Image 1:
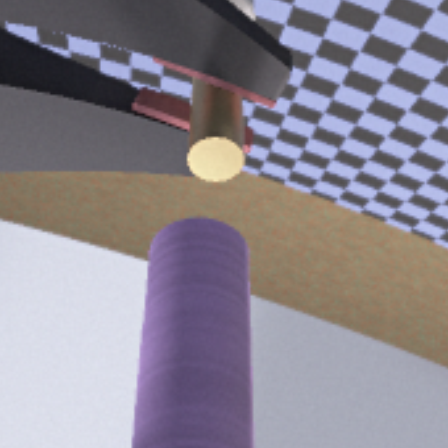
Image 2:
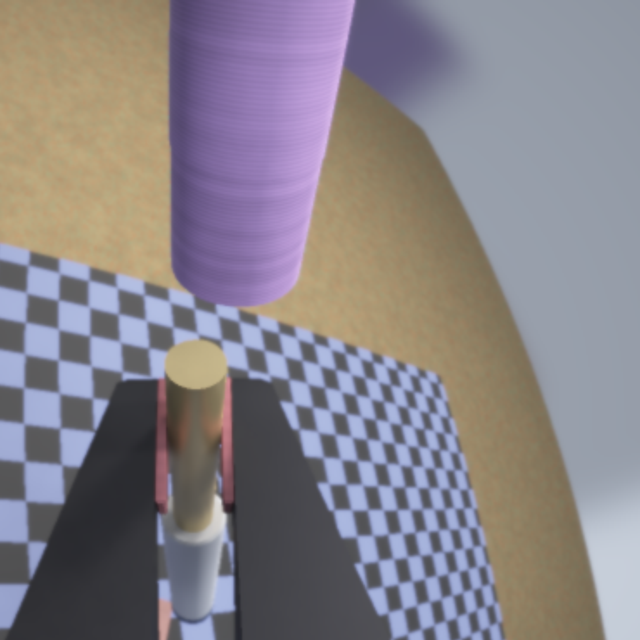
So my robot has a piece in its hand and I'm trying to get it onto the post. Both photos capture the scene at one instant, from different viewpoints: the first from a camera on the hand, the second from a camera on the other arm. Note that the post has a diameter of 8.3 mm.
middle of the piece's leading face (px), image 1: (199, 253)
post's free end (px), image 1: (215, 159)
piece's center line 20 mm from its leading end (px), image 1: (195, 361)
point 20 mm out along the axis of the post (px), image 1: (214, 246)
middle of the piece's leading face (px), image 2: (235, 263)
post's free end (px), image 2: (195, 363)
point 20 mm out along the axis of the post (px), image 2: (199, 243)
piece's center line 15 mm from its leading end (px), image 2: (247, 139)
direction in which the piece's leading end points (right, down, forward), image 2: [-0.07, 0.55, 0.83]
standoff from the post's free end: 17.8 mm
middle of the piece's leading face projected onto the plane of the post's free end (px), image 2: (225, 367)
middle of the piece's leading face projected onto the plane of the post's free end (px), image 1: (202, 176)

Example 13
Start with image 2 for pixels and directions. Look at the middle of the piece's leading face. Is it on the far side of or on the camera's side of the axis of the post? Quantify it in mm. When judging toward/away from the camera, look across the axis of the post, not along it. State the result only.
0.5 mm to the camera's side

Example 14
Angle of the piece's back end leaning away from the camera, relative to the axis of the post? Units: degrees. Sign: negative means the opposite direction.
0.0

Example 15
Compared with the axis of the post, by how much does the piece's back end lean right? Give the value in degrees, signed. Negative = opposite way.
0.0

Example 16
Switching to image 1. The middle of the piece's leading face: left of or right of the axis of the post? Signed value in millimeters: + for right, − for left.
-2.0

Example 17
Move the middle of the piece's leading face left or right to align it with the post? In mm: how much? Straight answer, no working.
2.0 mm right
